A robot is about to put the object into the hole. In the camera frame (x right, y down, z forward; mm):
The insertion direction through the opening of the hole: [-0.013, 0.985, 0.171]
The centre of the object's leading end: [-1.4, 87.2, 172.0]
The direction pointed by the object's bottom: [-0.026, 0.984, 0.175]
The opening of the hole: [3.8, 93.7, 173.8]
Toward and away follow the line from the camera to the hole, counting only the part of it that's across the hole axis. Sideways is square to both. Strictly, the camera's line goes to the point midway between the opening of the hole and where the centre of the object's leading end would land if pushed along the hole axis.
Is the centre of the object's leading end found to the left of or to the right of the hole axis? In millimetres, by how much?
Left, 5 mm
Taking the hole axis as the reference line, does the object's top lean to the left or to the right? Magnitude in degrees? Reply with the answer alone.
Right, 1°
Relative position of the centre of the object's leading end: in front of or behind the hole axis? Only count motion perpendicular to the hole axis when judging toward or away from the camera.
In front
